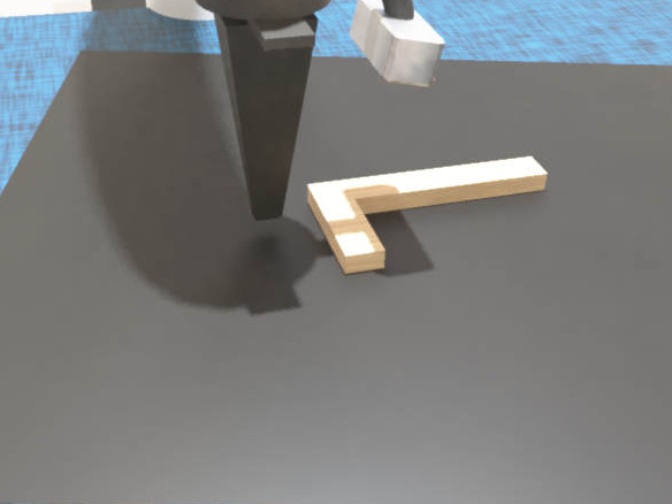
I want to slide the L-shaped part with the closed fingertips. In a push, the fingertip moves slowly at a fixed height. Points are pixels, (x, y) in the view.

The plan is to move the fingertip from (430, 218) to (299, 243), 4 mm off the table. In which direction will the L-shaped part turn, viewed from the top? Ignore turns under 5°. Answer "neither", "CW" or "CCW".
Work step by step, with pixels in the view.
In the view, it goes mostly left.
The center of mass is at (408, 199).
The push's line passes below the center of mass.
Pushing left, below the center of mass, turns it clockwise.
Answer: CW
